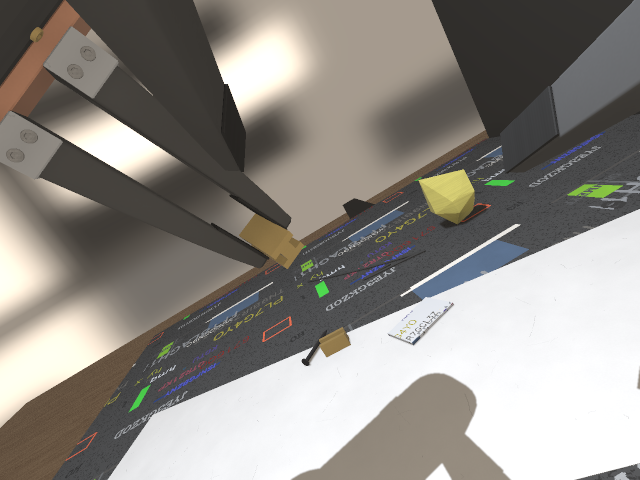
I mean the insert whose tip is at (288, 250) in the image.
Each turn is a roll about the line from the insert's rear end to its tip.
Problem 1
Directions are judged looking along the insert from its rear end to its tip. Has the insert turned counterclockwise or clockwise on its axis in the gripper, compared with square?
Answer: counterclockwise
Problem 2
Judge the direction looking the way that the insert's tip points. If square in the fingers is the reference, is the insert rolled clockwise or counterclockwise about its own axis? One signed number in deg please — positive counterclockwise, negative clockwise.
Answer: 6
